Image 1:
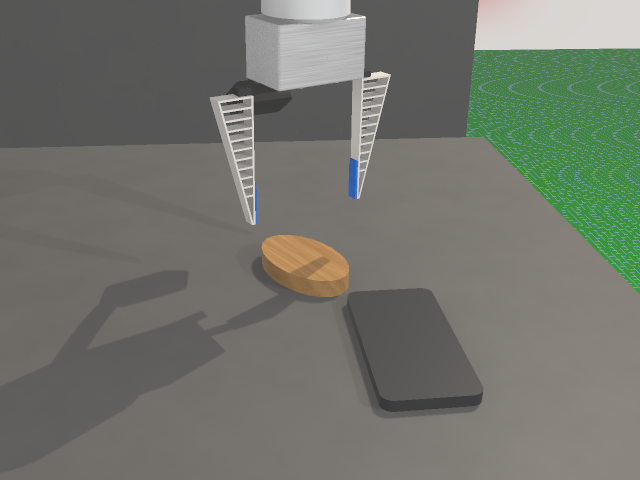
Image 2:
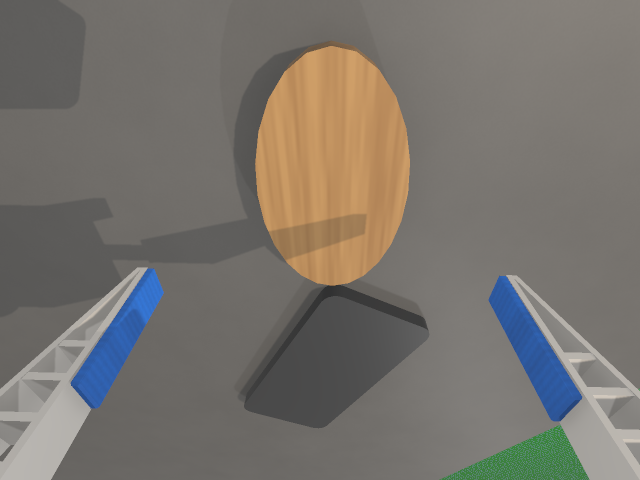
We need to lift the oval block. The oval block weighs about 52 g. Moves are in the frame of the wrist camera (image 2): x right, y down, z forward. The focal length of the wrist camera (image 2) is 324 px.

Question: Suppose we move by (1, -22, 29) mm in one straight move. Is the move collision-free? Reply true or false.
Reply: true

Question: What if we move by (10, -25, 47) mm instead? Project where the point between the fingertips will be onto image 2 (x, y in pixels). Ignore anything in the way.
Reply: (344, 214)

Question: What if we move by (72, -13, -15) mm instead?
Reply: (600, 241)

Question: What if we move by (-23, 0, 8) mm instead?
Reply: (256, 280)

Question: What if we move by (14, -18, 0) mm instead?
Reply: (370, 224)
